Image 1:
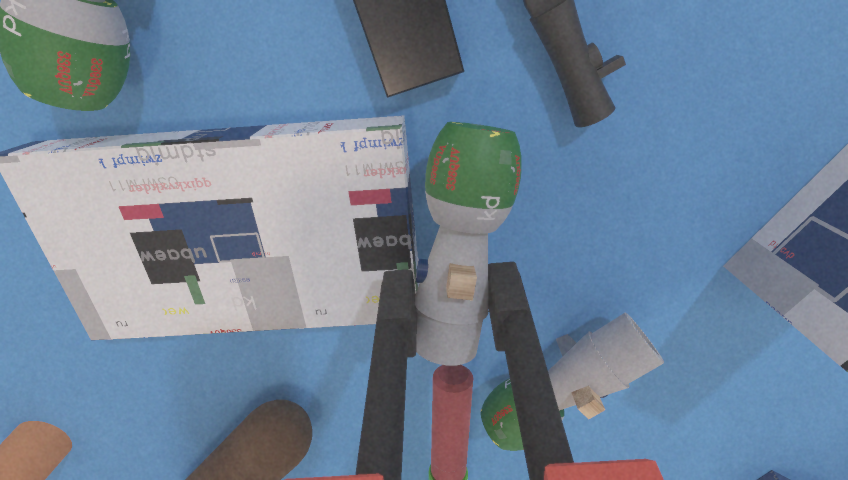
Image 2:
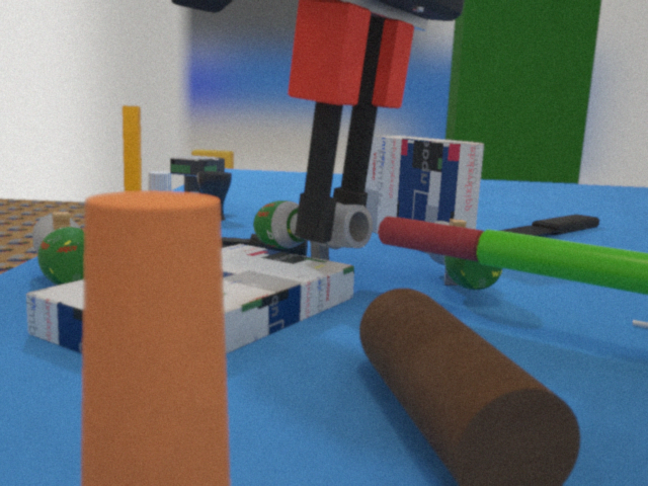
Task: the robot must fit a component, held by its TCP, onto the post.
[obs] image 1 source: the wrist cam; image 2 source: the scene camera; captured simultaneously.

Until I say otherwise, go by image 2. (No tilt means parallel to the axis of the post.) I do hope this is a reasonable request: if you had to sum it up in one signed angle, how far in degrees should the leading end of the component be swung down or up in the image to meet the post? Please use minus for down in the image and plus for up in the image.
-6°
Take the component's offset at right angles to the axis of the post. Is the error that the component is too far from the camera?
No
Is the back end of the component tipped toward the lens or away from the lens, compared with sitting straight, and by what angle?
Away from the lens, 8°
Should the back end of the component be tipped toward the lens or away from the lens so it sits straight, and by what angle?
Toward the lens, 8°
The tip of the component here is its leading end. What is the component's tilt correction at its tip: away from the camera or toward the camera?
The tip needs 8° away from the camera.
